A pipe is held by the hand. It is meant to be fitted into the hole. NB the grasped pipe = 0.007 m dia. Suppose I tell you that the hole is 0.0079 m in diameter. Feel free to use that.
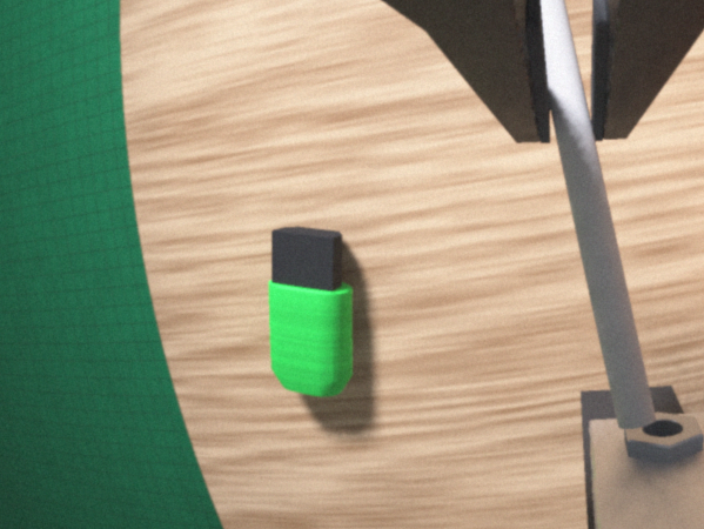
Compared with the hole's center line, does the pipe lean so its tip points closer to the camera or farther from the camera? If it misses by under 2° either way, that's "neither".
closer
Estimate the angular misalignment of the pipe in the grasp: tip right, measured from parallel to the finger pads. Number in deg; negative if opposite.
10
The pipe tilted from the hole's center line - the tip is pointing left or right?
right
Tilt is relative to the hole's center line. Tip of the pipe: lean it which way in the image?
Left
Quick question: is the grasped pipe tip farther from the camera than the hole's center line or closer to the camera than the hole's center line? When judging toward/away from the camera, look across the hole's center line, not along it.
closer
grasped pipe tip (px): (637, 422)
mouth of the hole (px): (662, 427)
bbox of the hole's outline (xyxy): [642, 419, 683, 436]
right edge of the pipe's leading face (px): (656, 418)
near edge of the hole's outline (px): (663, 436)
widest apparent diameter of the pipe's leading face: 38 px
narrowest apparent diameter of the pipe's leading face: 11 px
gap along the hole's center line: 3.4 mm
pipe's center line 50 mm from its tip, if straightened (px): (628, 151)
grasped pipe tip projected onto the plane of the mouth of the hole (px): (637, 438)
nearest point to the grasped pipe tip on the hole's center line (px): (662, 412)
